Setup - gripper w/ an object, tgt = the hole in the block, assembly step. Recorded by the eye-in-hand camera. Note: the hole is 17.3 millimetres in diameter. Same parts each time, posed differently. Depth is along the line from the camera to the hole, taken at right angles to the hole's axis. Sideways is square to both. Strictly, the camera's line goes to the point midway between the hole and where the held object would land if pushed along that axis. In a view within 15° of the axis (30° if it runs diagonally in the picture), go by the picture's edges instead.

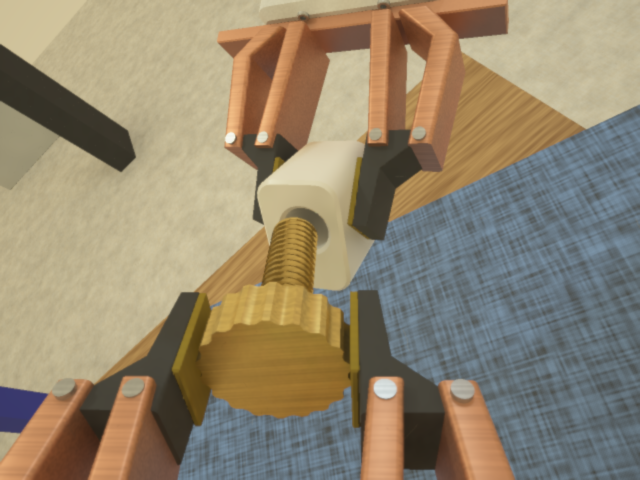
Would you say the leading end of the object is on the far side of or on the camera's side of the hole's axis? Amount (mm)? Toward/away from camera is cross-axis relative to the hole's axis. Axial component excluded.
camera's side, 0.7 mm

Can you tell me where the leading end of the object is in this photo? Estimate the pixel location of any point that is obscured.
(295, 235)

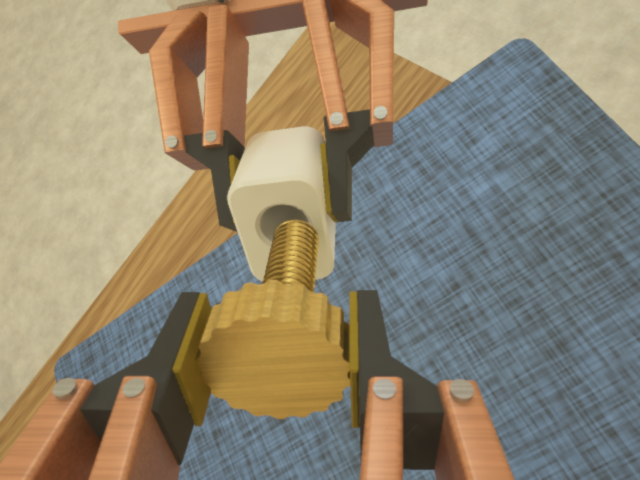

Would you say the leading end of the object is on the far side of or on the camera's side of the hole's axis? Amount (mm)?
far side, 2.1 mm

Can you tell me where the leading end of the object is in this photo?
(296, 237)

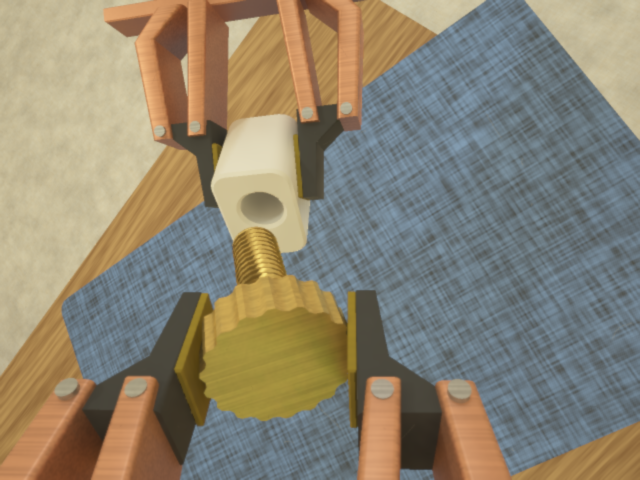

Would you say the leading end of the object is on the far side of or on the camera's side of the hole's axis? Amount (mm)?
camera's side, 7.0 mm

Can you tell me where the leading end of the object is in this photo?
(254, 245)

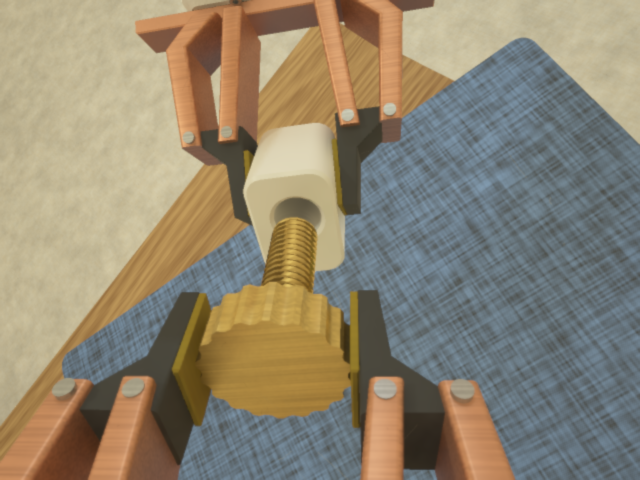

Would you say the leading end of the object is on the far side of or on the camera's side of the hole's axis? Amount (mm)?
0.0 mm

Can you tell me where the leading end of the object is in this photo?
(295, 235)

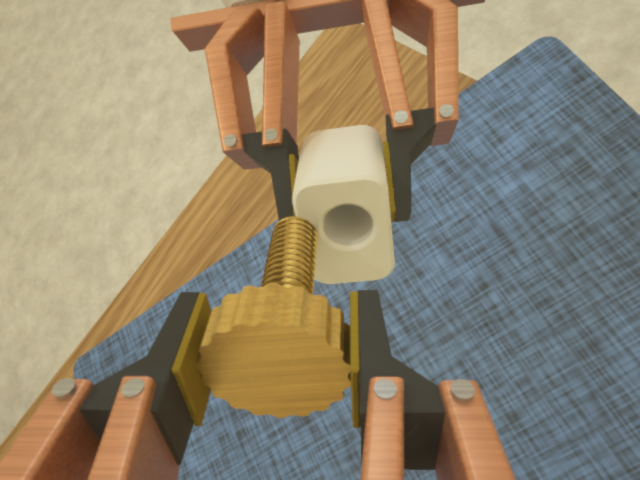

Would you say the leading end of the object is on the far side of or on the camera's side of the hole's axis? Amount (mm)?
far side, 3.7 mm

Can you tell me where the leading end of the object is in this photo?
(295, 234)

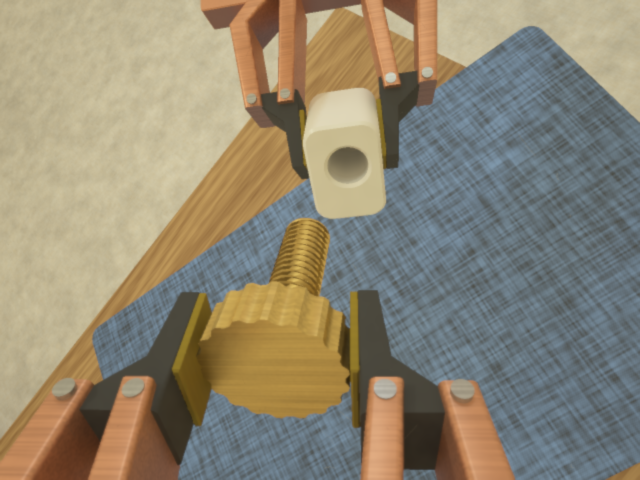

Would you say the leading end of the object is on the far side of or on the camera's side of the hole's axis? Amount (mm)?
far side, 1.9 mm

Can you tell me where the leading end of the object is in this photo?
(307, 235)

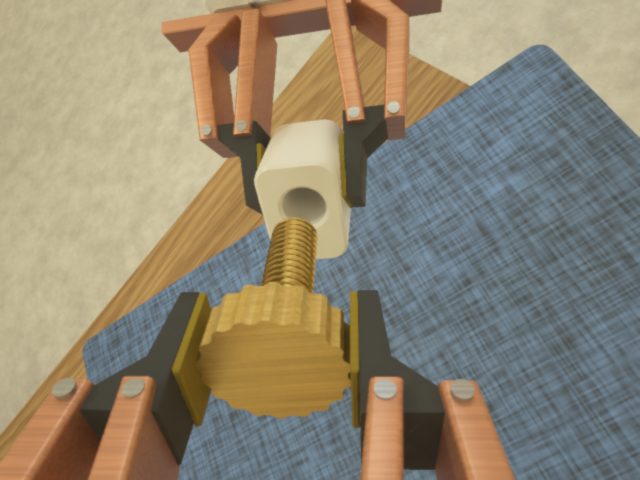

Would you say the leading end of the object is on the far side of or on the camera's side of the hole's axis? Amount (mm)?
camera's side, 3.0 mm

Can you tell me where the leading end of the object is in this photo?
(295, 235)

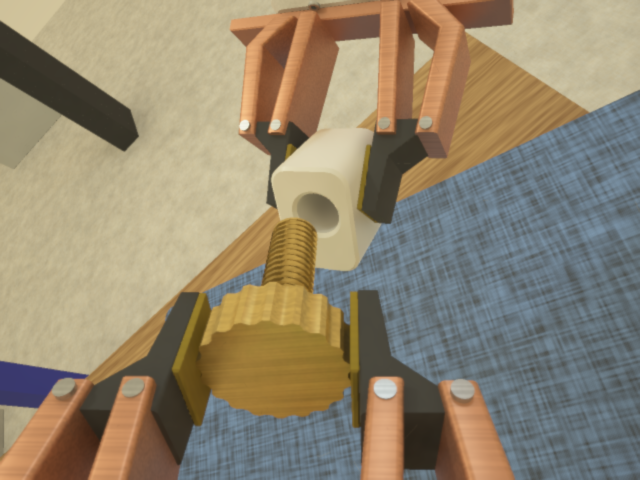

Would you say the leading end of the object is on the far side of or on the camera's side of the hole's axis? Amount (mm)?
camera's side, 2.0 mm

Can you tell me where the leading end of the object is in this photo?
(295, 235)
